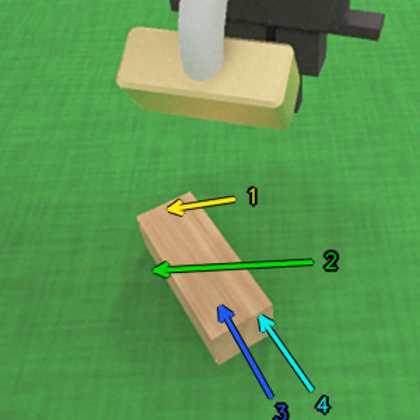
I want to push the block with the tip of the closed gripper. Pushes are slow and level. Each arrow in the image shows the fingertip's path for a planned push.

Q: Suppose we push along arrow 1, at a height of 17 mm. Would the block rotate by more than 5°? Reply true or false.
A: true
